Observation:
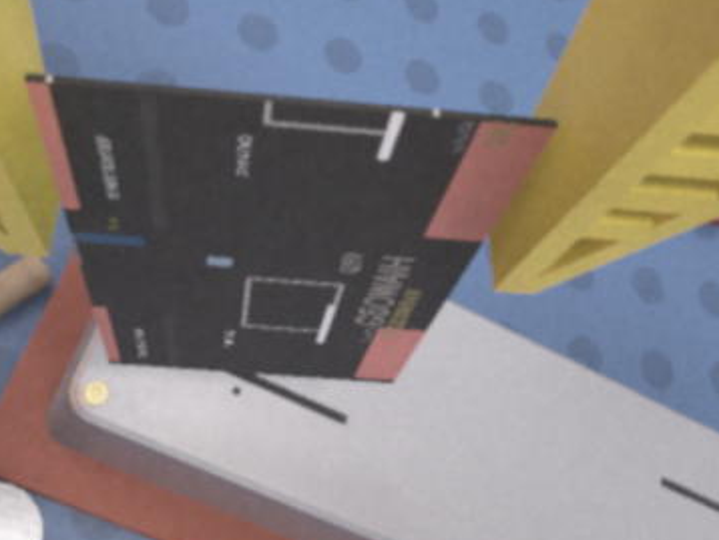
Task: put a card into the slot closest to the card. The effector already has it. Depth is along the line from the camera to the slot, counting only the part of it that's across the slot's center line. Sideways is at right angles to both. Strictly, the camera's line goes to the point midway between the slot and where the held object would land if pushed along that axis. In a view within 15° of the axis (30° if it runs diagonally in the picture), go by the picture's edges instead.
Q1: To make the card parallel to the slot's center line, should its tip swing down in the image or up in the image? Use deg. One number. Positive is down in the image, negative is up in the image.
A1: -14
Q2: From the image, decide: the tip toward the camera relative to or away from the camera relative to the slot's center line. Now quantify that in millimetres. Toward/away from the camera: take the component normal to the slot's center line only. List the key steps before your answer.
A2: Tip at (252, 372), slot at (242, 373)
Gap along the axis ≈ 32.2 mm
Pushed straight in, it lands at (205, 399)
Its miss has a component of 44.5 px toward the camera
Scale that way ≈ 4.21 px/mm
Offset = 44.5 / 4.21 = 10.6 mm
Answer: 10.6 mm toward
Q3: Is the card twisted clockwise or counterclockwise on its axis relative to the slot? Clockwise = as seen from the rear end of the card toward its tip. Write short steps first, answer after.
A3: Across its tip, its midline runs from (116, 362) to (385, 381)
Matched to the slot, that would run from (126, 329) to (381, 415)
So it's rolled about 15° counterclockwise
Answer: Counterclockwise
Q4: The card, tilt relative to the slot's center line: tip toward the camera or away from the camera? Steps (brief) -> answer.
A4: Tip at (252, 372)
50 mm back along its center line: (270, 256)
If it were straight, that would be at (369, 304)
The difference has a component of 52.6 px toward the camera
At about 6.33 px/mm, that's 52.6 / 6.33 = 8.3 mm
Its rear end leans asin(8.3 / 50) = 10° that way, so its tip points away from the camera
Answer: Away
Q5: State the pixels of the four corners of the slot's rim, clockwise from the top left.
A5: (134, 320), (347, 415), (345, 424), (130, 329)
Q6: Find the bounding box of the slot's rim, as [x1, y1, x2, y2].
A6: [130, 320, 347, 424]
